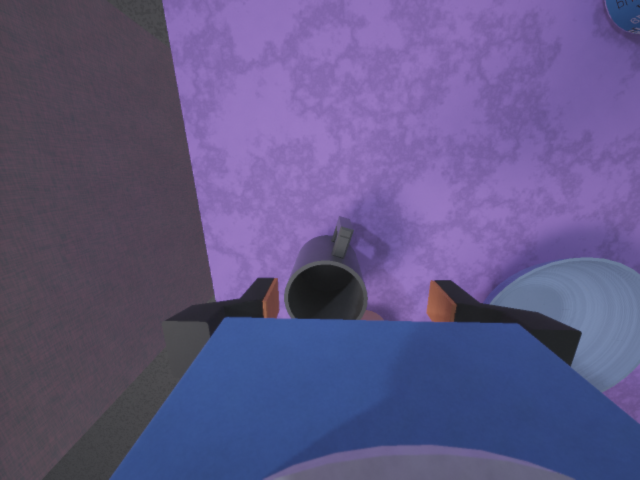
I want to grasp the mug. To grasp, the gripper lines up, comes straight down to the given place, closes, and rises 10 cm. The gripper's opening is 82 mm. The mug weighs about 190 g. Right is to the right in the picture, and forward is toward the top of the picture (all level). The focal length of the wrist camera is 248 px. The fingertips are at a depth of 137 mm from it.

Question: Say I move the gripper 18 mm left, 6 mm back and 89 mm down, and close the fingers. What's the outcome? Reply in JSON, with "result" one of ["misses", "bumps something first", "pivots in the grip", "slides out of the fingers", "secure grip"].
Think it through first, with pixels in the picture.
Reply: Open fingertips: (279, 252) and (370, 253)
Their height above the table: 66 mm
Way in: clear.
The fingers overlap it by 17 mm from their tips.
Width at the pads: 35 mm
Once gripped, the pads press on it head-on.
Weight: about 190 g
Center of mass: (328, 272), 28 mm horizontally from the middle of where it's gripped
The pads can hold that.
Answer: {"result": "secure grip"}

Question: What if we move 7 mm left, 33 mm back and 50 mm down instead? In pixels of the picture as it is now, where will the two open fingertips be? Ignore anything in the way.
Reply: (285, 300) and (389, 302)

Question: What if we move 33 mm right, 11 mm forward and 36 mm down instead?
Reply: (336, 254) and (459, 255)

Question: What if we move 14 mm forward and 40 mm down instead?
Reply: (289, 249) and (408, 250)

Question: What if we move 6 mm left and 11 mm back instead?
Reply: (269, 310) and (415, 313)

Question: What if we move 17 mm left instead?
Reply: (248, 293) and (396, 296)

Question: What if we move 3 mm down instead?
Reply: (280, 291) and (426, 294)

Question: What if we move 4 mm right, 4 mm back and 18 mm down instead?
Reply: (291, 286) and (422, 288)

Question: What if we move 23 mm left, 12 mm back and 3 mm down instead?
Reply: (242, 309) and (382, 312)
